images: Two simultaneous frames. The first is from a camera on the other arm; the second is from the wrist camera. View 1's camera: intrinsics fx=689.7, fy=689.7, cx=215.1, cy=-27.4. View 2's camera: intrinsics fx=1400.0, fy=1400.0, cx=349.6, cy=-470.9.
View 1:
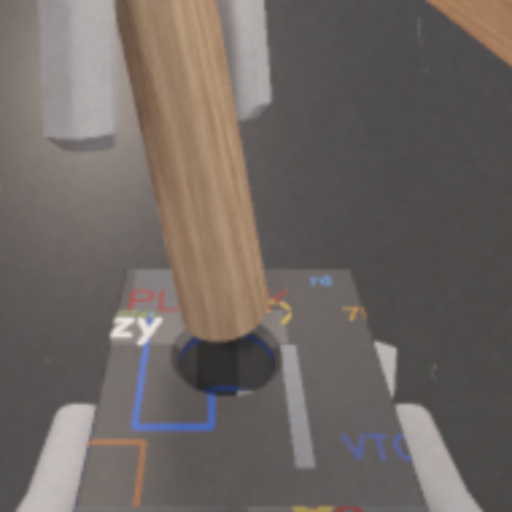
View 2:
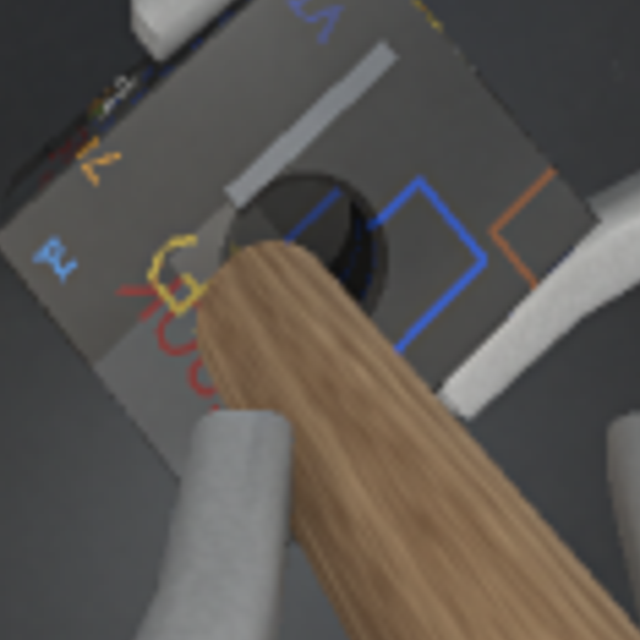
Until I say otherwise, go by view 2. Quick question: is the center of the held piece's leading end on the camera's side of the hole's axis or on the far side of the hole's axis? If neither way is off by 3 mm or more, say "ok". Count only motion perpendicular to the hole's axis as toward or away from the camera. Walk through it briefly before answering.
View 2: leading end at (262, 311), hole at (304, 262)
View 1: leading end at (226, 316), hole at (226, 353)
Let g be the gap along the axis, d the offset away from view 2's camera, and s the offset to the right in view 2
s ≈ -5.5 mm
In view 2 it looks 2.4 mm out along the axis: 0.27 g + 0.96 d + 0.06 s = 2.4
In view 1 it looks 5.3 mm out along the axis: 0.78 g + 0.23 d - 0.58 s = 5.3
Solving: g = 2.0 mm, d = 2.3 mm
Answer: ok

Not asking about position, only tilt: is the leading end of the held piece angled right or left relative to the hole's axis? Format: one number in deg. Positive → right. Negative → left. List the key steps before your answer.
Leading end at (262, 311)
50 mm back along its center line: (451, 587)
If it were straight, that would be at (317, 551)
The difference has a component of 119.0 px right
At about 15.45 px/mm, that's 119.0 / 15.45 = 7.7 mm
Its tail end leans asin(7.7 / 50) = 9° that way, so its leading end points left
Answer: -9

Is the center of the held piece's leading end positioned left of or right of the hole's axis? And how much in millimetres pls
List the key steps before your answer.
Leading end at (262, 311), hole at (304, 262)
Gap along the axis ≈ 2.0 mm
Pushed straight in, it lands at (260, 305)
Its miss has a component of 54.8 px left
Scale that way ≈ 10.01 px/mm
Offset = 54.8 / 10.01 = 5.5 mm
Answer: left, 5.5 mm

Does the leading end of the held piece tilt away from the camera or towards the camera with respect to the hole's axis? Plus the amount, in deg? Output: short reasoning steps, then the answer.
Leading end at (262, 311)
50 mm back along its center line: (451, 587)
If it were straight, that would be at (317, 551)
The difference has a component of 95.9 px away from the camera
At about 16.69 px/mm, that's 95.9 / 16.69 = 5.7 mm
Its tail end leans asin(5.7 / 50) = 7° that way, so its leading end points towards the camera
Answer: towards, 7°

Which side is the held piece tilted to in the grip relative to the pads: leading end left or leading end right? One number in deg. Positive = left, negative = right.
20
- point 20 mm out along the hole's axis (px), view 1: (227, 234)
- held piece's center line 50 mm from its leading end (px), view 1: (170, 31)
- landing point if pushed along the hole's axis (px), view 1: (226, 327)

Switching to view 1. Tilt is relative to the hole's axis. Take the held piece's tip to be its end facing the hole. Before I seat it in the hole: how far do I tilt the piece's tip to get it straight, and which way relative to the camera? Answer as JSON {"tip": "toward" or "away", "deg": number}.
{"tip": "toward", "deg": 6}

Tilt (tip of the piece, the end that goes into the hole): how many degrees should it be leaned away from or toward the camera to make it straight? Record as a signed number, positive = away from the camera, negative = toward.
-6°
